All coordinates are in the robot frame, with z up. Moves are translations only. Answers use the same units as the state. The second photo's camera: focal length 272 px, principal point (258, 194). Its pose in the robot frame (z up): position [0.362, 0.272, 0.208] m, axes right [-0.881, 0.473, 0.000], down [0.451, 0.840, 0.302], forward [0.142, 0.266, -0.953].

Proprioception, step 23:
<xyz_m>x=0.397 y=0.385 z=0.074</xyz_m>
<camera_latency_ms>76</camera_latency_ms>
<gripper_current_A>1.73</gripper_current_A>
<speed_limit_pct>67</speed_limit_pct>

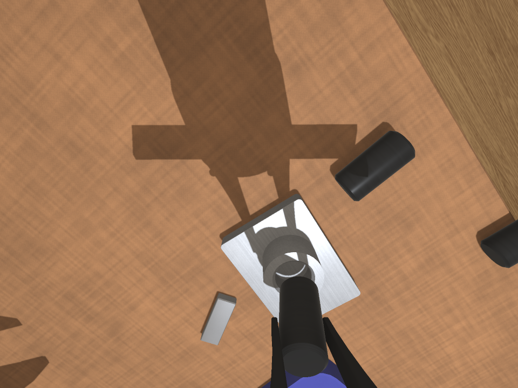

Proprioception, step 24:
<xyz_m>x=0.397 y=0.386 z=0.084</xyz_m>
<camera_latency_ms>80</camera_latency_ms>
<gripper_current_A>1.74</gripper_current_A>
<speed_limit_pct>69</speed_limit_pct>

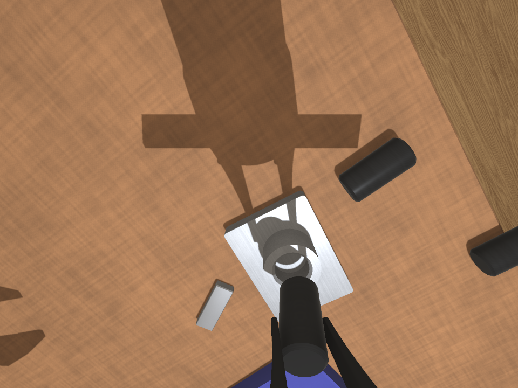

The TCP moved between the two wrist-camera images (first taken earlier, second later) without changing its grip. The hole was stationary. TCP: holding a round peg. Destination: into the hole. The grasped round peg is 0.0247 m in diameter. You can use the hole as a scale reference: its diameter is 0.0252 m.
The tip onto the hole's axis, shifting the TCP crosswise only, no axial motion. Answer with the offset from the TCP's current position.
x=0.001 y=-0.002 z=0.000
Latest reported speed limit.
69%
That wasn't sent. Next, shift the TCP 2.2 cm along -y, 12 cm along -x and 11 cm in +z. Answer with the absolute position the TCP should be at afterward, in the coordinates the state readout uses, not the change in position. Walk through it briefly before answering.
Now at x=0.397 y=0.386 z=0.084
Move by x=-0.120 y=-0.022 z=0.110
x: 0.397 - 0.120 = 0.277
y: 0.386 - 0.022 = 0.364
z: 0.084 + 0.110 = 0.194
Final answer: x=0.277 y=0.364 z=0.194
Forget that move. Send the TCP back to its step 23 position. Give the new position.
x=0.397 y=0.385 z=0.074
